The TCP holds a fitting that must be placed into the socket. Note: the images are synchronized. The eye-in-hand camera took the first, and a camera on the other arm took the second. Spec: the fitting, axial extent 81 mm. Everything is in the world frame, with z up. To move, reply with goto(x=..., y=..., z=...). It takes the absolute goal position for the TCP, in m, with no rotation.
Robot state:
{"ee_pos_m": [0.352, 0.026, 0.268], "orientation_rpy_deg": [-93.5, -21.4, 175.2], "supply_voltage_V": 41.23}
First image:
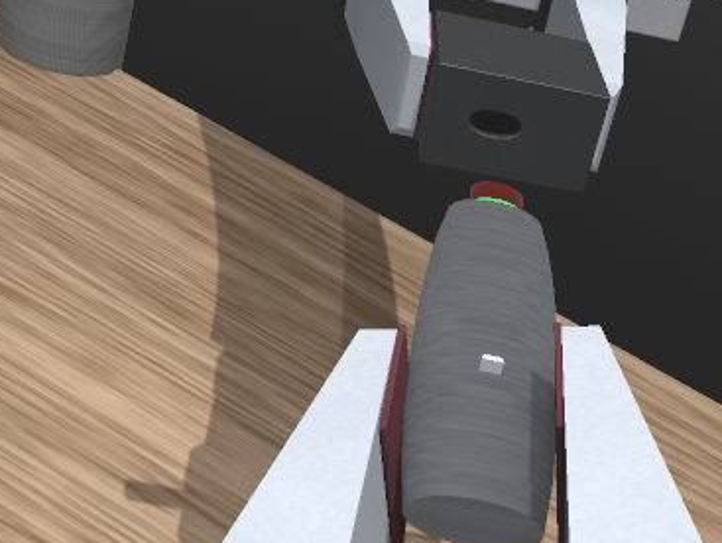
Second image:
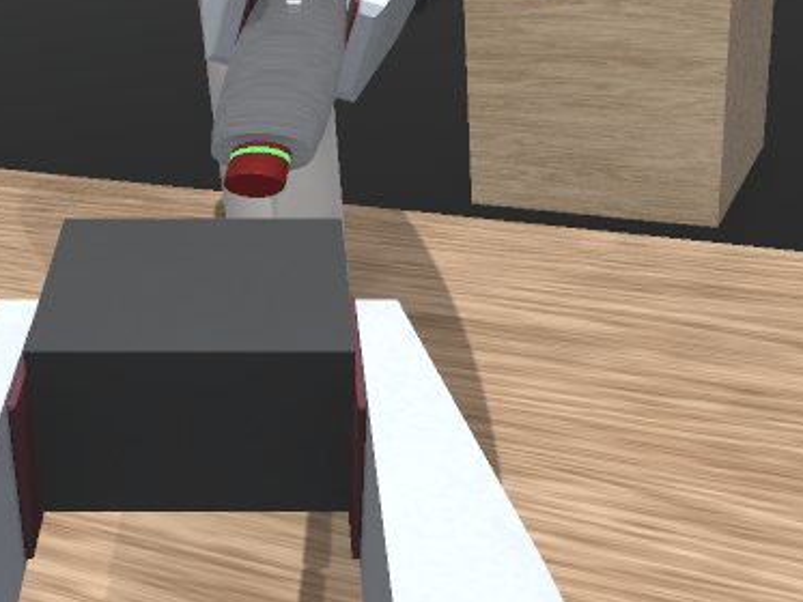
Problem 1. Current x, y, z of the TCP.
[0.352, 0.026, 0.268]
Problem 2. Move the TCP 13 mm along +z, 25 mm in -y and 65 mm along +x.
goto(x=0.417, y=0.001, z=0.281)
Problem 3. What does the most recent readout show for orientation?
[-93.5, -21.4, 175.2]
